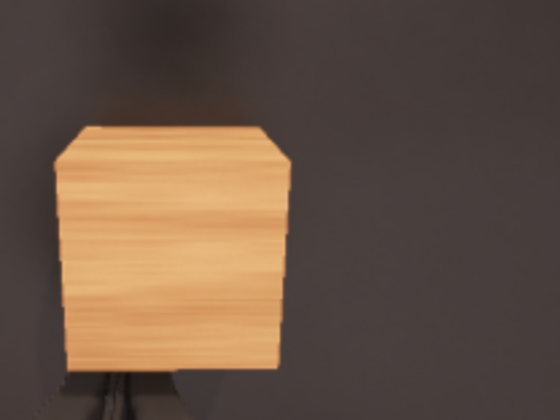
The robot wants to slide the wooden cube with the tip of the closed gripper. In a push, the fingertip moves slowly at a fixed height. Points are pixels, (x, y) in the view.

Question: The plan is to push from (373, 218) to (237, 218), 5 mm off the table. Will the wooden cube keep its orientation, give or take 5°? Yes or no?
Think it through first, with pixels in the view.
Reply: In the view, it goes mostly left.
The center of mass is at (173, 237). Projected to the push's height, it's at (172, 218).
The push's line passes through the center of mass.
Pushing left, through the center of mass, slides it with almost no turn.
Answer: Yes
